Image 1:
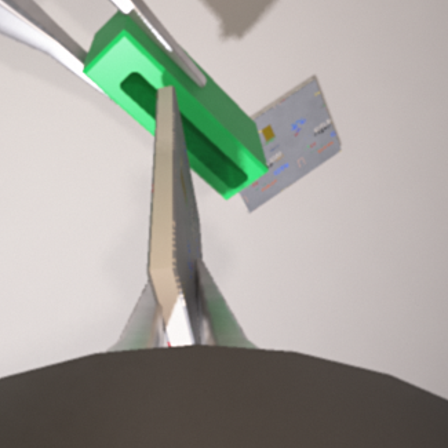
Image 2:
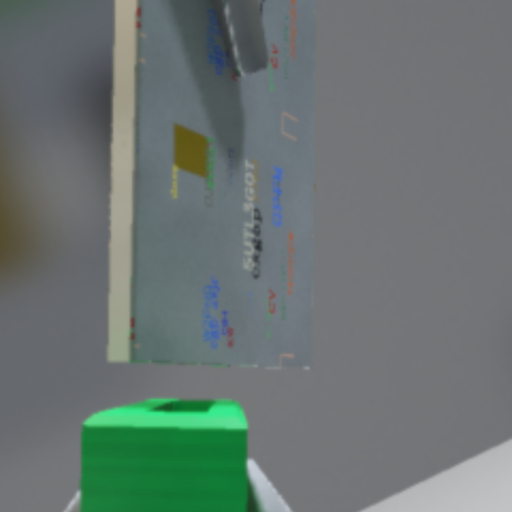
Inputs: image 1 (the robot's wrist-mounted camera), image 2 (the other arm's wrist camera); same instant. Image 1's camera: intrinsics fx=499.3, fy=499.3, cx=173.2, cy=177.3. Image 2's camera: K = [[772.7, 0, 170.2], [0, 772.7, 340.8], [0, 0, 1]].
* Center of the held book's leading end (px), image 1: (180, 161)
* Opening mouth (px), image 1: (187, 134)
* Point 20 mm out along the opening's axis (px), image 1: (189, 158)
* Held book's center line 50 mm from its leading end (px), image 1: (182, 235)
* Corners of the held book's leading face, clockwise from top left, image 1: (156, 88), (174, 85), (200, 221), (185, 223)
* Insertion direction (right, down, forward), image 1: [0.00, -0.58, 0.81]
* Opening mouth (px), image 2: (187, 404)
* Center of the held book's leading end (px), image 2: (224, 365)
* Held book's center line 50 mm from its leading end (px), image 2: (227, 155)
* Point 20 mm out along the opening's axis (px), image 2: (189, 318)
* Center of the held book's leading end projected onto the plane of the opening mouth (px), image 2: (224, 405)
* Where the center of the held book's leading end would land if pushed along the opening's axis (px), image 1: (180, 150)
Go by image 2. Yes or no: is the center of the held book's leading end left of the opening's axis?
No
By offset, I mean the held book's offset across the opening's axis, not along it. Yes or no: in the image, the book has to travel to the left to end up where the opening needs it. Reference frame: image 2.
Yes
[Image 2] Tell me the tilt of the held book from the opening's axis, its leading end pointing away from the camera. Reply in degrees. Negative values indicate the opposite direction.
0.0
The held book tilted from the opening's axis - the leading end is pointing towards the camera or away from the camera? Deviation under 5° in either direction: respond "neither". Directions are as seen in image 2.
neither
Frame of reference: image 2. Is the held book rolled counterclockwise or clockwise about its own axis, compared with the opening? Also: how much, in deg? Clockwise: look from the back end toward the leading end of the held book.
Clockwise, 33.5°
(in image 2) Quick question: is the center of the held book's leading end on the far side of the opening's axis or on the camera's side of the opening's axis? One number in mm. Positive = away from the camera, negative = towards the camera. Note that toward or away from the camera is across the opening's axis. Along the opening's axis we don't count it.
3.3
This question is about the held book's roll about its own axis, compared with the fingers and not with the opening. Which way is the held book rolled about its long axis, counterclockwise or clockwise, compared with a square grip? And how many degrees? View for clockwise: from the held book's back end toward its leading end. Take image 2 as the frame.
Counterclockwise, 9.4°
